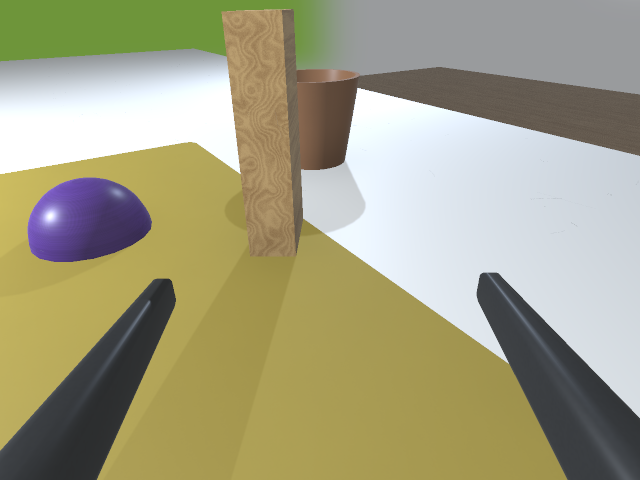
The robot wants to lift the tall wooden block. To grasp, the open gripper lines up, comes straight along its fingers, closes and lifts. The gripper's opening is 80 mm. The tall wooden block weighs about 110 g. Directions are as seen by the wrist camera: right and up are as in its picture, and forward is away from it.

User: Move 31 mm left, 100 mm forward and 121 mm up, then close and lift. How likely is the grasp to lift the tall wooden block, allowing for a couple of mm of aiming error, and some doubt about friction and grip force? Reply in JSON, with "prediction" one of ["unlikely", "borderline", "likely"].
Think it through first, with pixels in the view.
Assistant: Open fingertips: (179, 22) and (340, 18)
Their height above the table: 123 mm
Way in: clear.
The fingers overlap it by 23 mm from their tips.
Width at the pads: 28 mm
Once gripped, the pads press on it head-on.
Weight: about 110 g
Center of mass: (271, 137)
The pads can hold that.
Answer: {"prediction": "likely"}
